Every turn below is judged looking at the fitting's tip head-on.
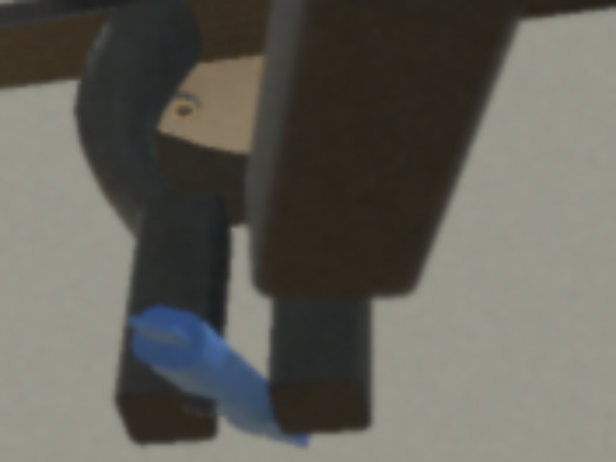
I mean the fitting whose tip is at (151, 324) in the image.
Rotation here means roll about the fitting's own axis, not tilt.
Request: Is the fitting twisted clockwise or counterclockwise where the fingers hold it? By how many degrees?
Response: Clockwise, 18.0°

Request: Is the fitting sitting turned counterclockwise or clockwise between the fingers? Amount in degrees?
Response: Clockwise, 18.0°
